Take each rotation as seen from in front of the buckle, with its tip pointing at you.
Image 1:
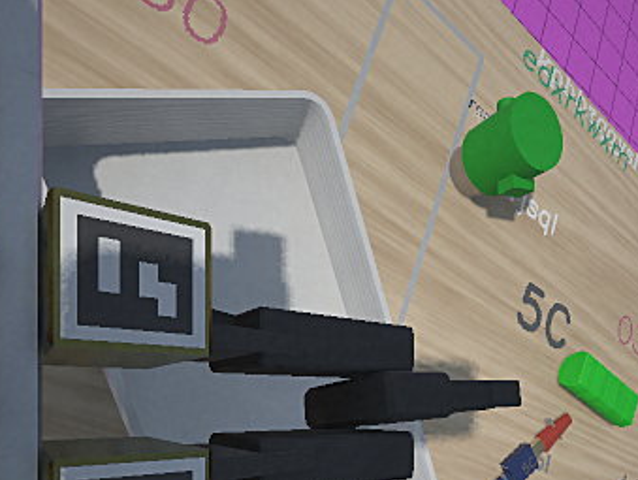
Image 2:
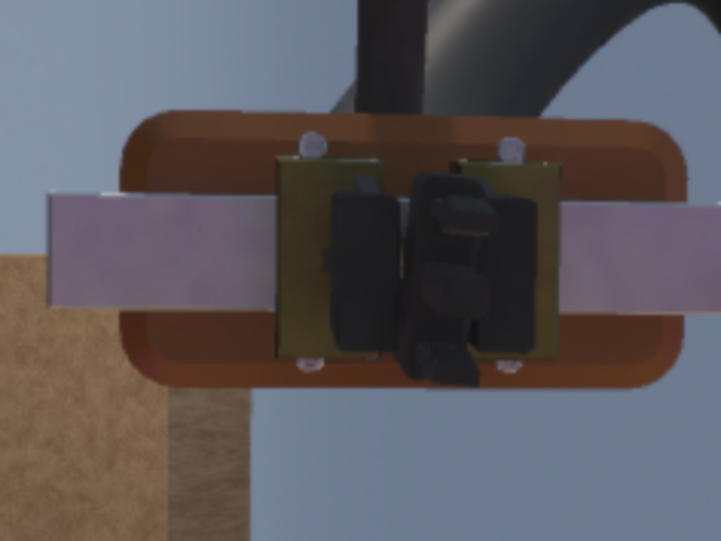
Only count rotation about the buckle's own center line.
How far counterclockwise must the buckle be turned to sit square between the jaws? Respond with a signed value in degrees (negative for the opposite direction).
6
